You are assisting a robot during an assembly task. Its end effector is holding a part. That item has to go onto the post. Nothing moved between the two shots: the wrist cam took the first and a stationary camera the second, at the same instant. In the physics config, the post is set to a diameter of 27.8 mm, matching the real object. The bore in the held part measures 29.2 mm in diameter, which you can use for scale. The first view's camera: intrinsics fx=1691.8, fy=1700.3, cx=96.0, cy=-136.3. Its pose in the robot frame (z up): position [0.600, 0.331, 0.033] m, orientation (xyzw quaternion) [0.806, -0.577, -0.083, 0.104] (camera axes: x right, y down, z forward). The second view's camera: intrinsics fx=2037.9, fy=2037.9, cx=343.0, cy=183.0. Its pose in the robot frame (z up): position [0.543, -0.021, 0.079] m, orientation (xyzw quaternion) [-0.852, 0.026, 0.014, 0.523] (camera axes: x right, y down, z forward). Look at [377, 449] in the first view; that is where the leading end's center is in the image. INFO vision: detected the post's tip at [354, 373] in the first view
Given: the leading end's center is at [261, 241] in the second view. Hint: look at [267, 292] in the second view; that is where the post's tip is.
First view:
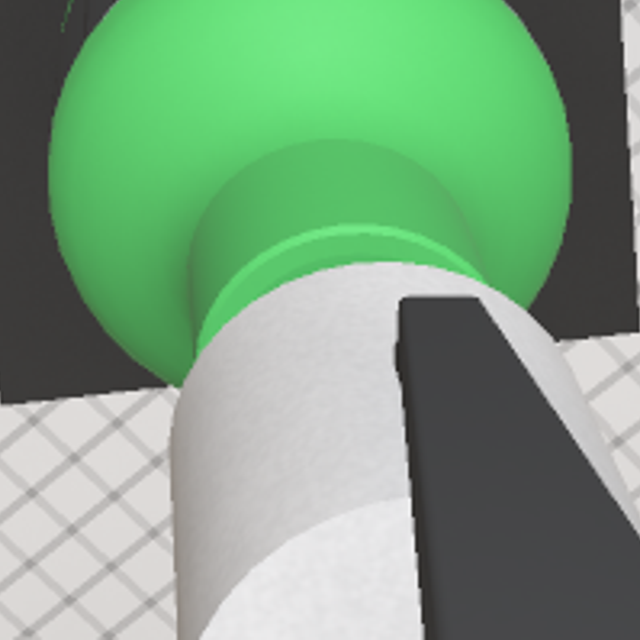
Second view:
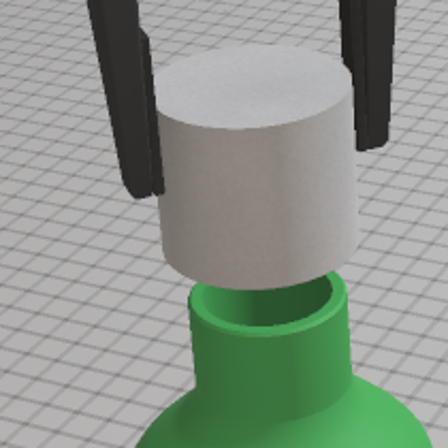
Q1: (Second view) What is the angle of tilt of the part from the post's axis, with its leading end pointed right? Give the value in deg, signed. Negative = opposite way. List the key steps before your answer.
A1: Leading end at [261, 241]
20 mm back along its center line: [253, 136]
If it were straight, that would be at [252, 136]
The difference has a component of 0.6 px right
At about 6.01 px/mm, that's 0.6 / 6.01 = 0.1 mm
Its rear end leans asin(0.1 / 20) = 0° that way
=> 0
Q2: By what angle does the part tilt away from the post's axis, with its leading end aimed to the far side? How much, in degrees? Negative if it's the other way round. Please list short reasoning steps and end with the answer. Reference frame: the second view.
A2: If it were straight, the part would be seen about 62° from end-on
It's seen about 62° from end-on
Its rear end leans 62 - 62 = 0°
=> 0
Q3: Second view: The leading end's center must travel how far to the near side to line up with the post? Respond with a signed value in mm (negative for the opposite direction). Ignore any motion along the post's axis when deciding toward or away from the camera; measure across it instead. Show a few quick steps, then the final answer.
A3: The second view: leading end at [261, 241], post at [267, 292]
The first view: leading end at [377, 449], post at [354, 373]
Let g be the gap along the axis, d the offset away from the second view's camera, and s the offset to the right in the second view
s ≈ -0.3 mm
In the second view it looks 8.7 mm out along the axis: 0.87 g + 0.5 d = 8.7
In the first view it looks 0.3 mm across the axis (right is positive): -0.86 d + 0.51 s = 0.3
Solving: g = 10.3 mm, d = -0.5 mm
=> -0.5
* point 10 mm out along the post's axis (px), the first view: [371, 441]
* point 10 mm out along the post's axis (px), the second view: [263, 242]
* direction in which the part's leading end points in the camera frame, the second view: [0.05, 0.89, 0.45]
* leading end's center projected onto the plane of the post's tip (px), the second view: [265, 294]
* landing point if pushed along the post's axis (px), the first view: [359, 377]
